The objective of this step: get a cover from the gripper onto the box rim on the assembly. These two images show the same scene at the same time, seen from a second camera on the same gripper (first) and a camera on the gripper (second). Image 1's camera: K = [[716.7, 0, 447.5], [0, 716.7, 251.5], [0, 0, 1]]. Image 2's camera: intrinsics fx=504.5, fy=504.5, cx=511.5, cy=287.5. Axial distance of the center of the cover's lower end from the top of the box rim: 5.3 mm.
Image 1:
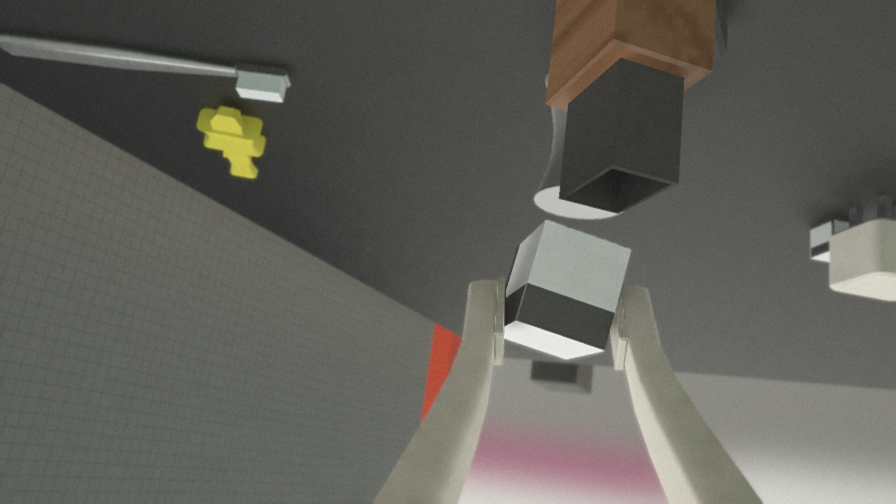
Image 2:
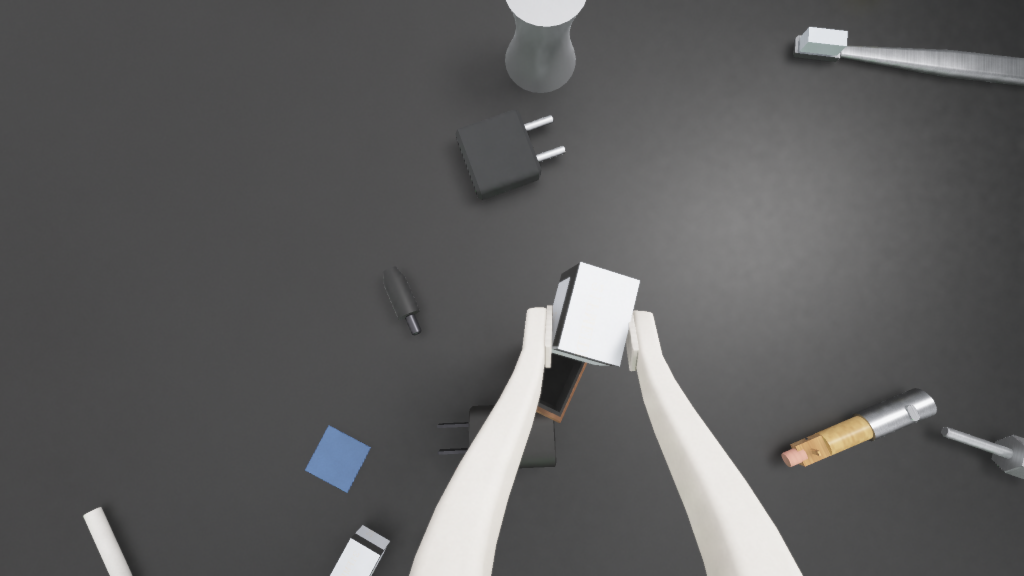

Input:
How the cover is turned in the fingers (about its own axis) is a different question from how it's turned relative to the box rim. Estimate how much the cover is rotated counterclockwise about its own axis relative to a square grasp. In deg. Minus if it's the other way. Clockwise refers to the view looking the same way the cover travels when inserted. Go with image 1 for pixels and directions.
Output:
-13

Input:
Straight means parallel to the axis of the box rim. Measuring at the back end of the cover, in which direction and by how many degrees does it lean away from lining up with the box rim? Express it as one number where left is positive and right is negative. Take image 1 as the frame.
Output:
+10°

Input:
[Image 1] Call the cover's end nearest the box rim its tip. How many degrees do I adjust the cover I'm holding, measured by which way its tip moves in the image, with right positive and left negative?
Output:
-10°
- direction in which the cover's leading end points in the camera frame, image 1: [0.30, -0.92, 0.24]
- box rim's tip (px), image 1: [615, 191]

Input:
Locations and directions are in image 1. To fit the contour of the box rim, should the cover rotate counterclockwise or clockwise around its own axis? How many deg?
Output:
10 degrees clockwise

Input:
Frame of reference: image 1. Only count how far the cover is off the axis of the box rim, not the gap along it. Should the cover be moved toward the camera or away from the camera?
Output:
toward the camera

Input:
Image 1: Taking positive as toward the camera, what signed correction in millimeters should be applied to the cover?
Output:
+17 mm
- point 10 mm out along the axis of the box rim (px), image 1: [610, 247]
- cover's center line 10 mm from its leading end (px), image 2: [588, 316]
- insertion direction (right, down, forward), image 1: [0.14, -0.95, 0.27]
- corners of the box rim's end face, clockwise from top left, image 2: [548, 341], [586, 358], [560, 417], [522, 398]
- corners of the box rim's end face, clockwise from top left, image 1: [558, 198], [611, 165], [678, 183], [618, 214]
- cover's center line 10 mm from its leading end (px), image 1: [556, 295]
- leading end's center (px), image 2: [577, 319]
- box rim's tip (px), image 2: [554, 378]
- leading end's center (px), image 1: [570, 246]

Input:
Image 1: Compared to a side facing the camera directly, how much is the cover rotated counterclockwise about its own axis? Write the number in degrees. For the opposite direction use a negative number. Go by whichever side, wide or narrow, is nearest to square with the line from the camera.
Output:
-13
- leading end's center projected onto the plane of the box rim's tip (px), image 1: [572, 221]
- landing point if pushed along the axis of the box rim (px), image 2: [575, 320]
